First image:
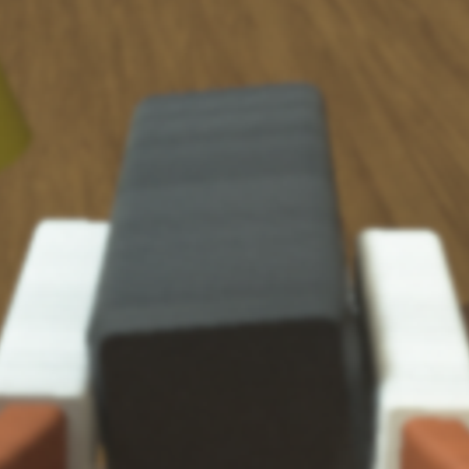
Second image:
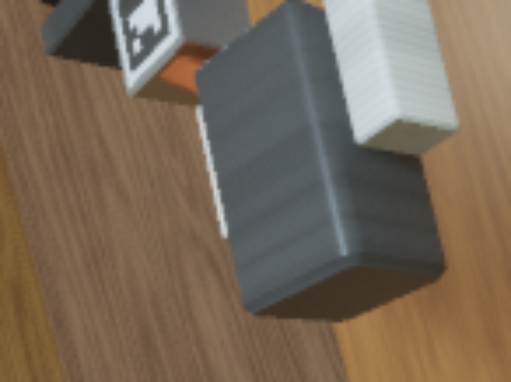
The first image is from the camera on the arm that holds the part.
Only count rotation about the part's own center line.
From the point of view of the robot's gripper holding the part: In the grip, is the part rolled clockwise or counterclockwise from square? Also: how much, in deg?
Counterclockwise, 7°
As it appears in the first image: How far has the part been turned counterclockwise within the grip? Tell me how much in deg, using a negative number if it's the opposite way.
7
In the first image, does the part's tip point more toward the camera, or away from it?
Away
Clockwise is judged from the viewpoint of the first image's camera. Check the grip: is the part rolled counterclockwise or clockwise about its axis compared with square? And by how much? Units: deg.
Counterclockwise, 7°
